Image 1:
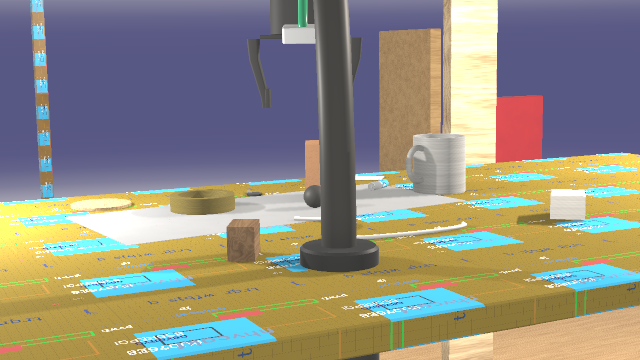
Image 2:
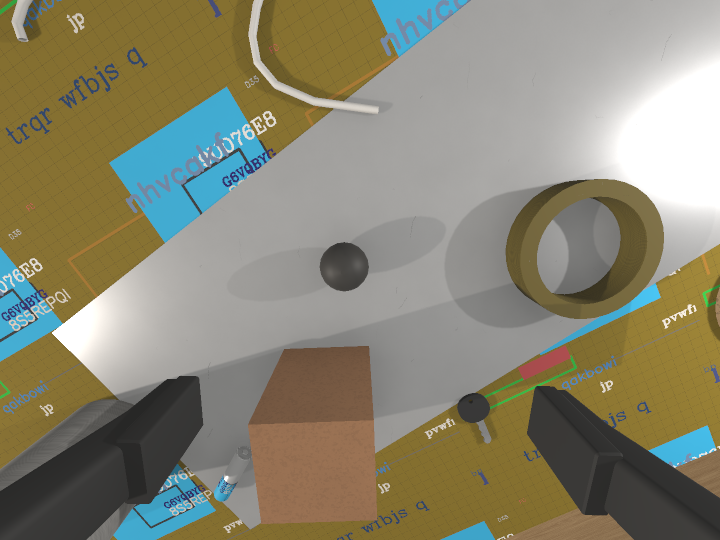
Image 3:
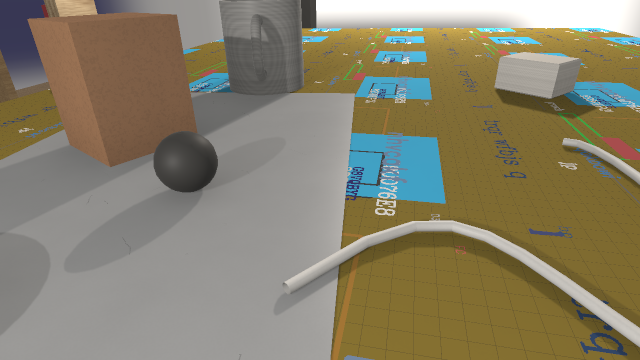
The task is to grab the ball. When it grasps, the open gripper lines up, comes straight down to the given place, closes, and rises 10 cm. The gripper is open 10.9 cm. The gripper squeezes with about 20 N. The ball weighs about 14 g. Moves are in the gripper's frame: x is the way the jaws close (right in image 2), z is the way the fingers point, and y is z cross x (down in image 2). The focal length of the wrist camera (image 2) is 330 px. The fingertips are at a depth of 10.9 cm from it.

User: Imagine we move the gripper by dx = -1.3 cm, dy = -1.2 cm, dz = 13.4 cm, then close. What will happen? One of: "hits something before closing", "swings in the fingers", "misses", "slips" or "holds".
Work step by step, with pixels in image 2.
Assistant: Open fingertips: [269, 271] and [421, 275]
Their height above the table: 1.9 cm
Way in: clear.
The fingers overlap it by 1.6 cm from their tips.
Width at the pads: 3.4 cm
Once gripped, the pads press on it about 10° from head-on.
Weight: about 14 g
Center of mass: [344, 266], 0.5 cm horizontally from the middle of where it's gripped
The pads can hold that.
Answer: holds

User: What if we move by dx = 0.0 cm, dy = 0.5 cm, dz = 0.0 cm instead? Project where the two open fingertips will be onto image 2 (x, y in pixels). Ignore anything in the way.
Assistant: [203, 413] and [527, 422]

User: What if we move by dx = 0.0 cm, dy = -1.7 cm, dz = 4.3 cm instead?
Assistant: [244, 308] and [486, 315]

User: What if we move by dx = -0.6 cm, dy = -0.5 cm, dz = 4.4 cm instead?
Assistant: [232, 331] and [470, 338]

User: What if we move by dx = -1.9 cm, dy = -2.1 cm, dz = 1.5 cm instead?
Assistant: [163, 322] and [464, 331]
